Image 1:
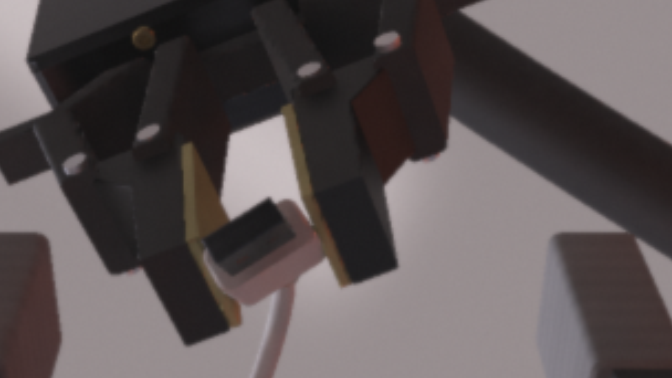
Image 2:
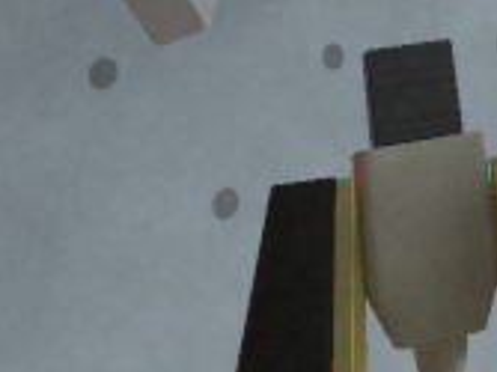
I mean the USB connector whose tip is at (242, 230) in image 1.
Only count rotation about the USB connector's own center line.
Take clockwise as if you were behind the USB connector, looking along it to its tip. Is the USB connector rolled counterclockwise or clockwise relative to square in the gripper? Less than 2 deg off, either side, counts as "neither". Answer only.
clockwise
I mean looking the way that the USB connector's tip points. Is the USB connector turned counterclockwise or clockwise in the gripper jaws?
clockwise
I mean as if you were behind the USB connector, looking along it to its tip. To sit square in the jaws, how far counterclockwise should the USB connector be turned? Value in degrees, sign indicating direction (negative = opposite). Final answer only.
12
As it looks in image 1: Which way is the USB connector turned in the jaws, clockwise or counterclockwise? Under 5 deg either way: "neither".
counterclockwise
